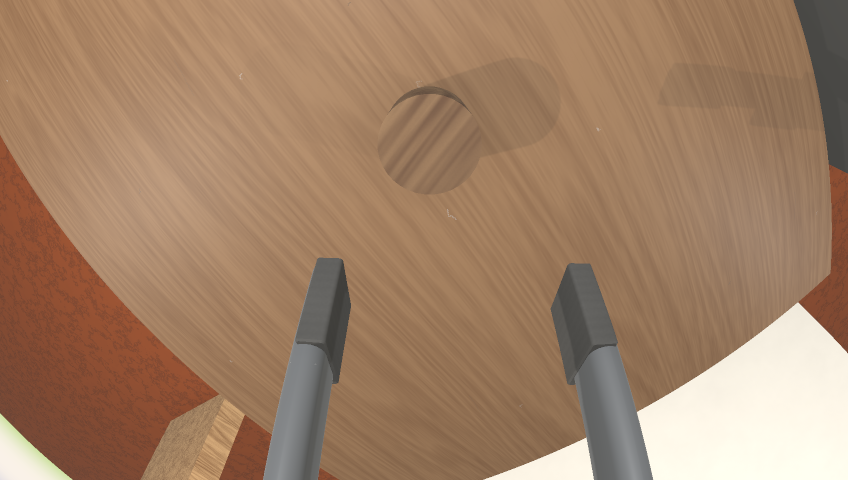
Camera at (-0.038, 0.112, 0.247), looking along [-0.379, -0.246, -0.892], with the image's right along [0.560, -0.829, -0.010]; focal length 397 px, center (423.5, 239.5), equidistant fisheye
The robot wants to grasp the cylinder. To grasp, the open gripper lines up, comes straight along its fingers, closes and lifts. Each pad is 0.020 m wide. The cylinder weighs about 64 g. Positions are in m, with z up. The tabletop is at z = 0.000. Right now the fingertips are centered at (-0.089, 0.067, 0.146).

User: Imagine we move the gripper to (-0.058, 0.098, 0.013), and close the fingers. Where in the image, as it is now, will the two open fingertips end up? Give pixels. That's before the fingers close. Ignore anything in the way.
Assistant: (373, 94) and (486, 97)

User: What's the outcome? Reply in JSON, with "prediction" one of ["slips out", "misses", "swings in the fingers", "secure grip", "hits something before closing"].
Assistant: {"prediction": "secure grip"}
